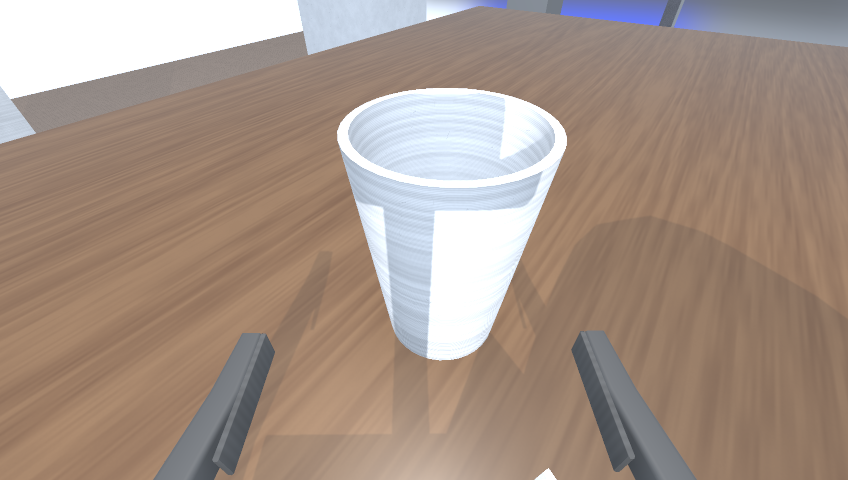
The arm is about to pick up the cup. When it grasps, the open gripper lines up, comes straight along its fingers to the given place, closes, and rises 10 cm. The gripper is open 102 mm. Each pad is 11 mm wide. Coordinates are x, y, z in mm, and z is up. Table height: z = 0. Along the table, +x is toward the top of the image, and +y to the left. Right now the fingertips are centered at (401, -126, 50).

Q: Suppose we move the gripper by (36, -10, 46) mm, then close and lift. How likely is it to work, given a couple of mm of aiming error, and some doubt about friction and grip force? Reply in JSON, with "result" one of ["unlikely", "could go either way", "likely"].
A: {"result": "could go either way"}

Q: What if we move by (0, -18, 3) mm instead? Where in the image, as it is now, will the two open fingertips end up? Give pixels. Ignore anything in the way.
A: (323, 336) and (632, 334)

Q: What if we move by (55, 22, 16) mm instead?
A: (249, 206) and (491, 205)
